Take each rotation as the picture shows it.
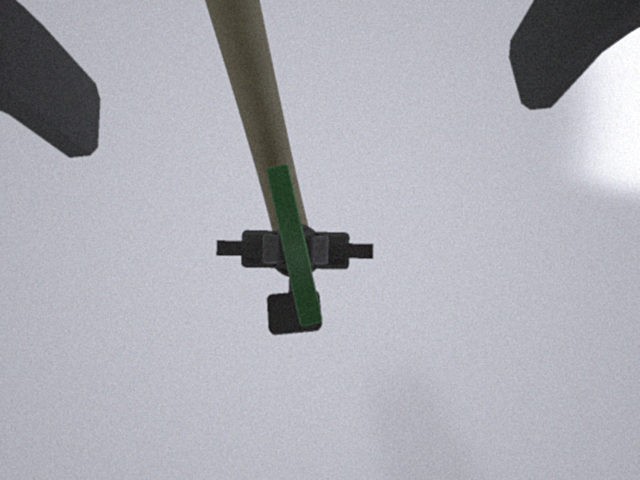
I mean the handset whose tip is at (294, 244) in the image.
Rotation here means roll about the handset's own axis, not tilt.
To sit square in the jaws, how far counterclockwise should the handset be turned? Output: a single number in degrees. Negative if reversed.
-14
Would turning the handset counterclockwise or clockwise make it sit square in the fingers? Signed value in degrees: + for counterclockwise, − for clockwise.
-14
